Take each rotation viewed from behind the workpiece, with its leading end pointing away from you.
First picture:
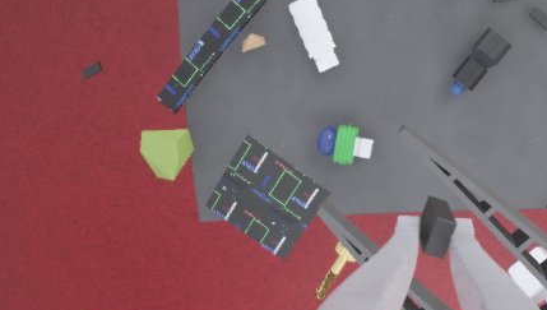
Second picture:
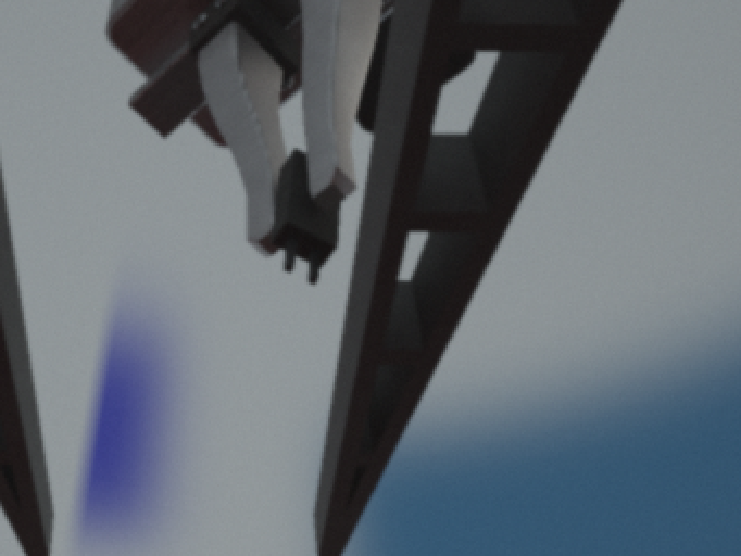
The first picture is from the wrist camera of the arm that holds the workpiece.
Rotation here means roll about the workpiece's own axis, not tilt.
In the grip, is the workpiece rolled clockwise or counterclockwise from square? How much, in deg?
clockwise, 18.1°
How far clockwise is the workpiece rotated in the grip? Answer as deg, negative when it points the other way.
18.1
